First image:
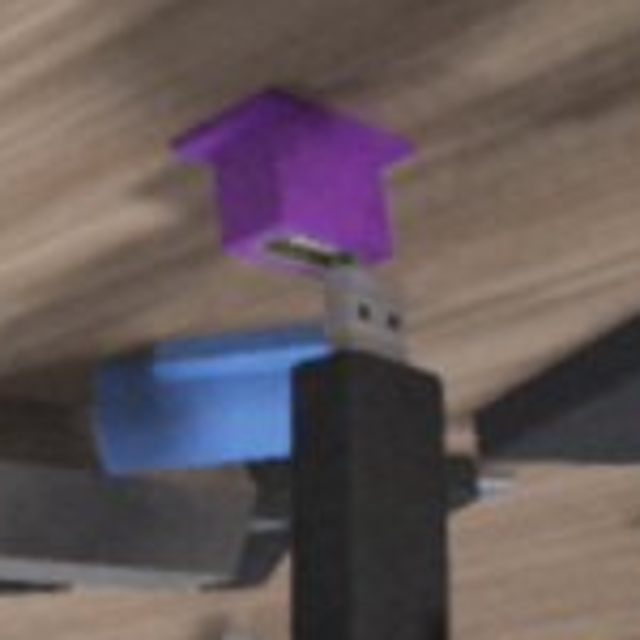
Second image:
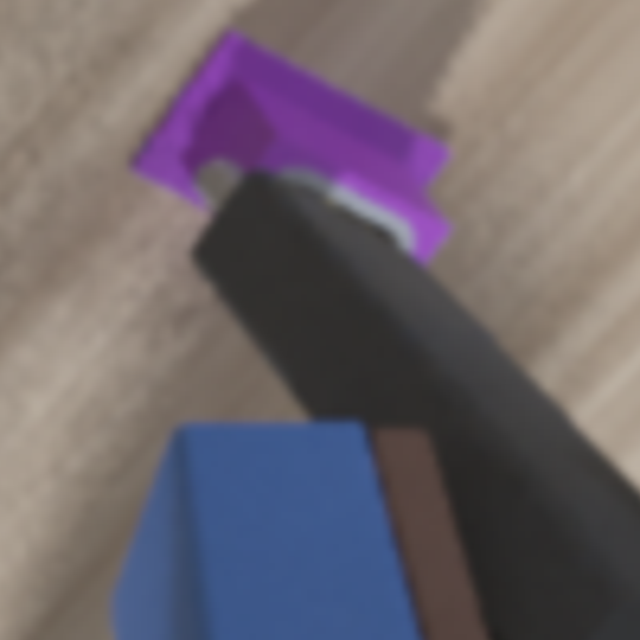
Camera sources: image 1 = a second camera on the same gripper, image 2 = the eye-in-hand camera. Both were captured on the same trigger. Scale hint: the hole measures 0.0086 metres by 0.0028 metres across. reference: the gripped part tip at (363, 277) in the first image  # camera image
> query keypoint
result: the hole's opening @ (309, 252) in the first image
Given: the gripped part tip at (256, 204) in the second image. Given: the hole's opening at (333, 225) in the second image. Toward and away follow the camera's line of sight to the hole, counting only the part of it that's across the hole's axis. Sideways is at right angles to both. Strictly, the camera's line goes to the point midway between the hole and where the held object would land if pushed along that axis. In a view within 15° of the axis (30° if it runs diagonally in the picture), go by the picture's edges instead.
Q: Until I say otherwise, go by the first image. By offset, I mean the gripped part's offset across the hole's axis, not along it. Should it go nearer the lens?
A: Yes
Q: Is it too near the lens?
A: No
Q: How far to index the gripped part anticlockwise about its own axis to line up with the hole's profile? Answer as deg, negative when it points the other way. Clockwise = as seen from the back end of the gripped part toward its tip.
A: 3
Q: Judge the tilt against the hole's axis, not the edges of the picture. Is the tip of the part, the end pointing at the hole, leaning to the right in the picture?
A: Yes
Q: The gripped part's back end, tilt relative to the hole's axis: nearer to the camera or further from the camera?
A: further
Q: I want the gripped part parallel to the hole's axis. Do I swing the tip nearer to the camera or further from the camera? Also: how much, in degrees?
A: further, 2°
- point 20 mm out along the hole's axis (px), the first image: (338, 524)
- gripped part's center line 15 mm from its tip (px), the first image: (370, 478)
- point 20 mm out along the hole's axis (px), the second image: (457, 416)
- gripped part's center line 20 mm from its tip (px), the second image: (398, 369)
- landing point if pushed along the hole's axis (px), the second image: (251, 195)
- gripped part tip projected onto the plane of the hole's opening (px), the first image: (362, 263)
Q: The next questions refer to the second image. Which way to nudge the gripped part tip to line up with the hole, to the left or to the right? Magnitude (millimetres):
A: right, 3.0 mm
